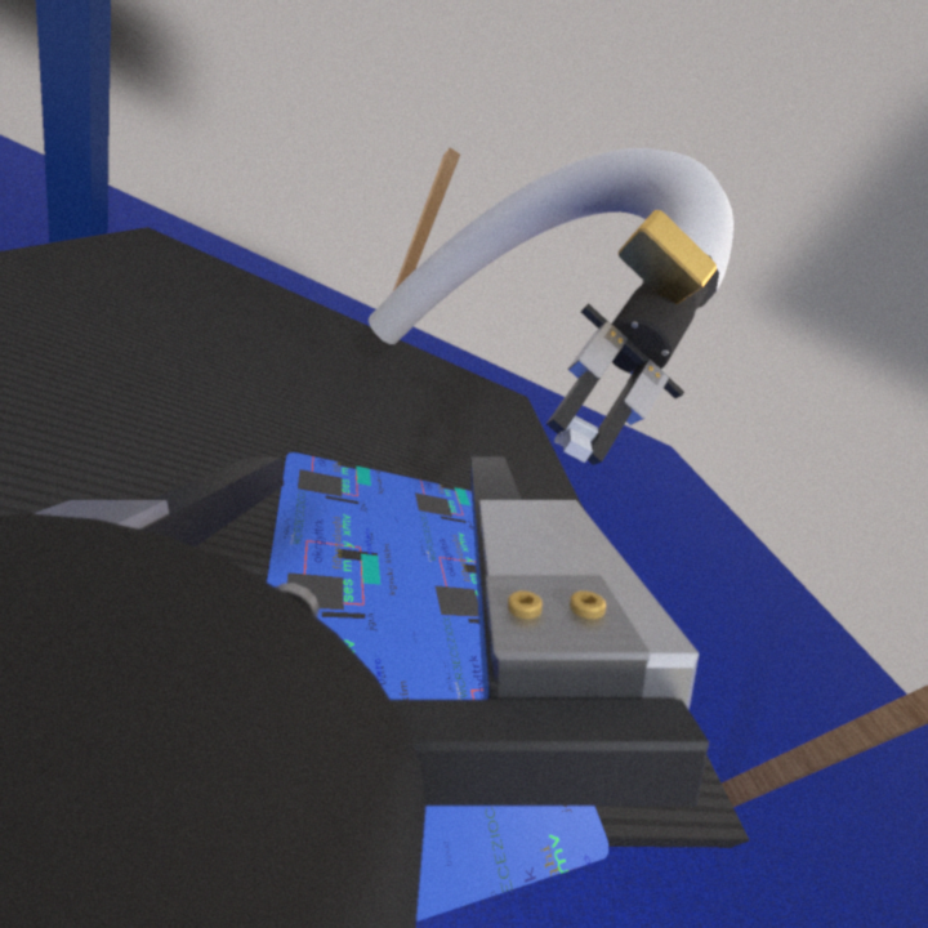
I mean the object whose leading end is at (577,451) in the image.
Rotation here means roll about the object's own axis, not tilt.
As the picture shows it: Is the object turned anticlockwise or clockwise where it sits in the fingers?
Anticlockwise
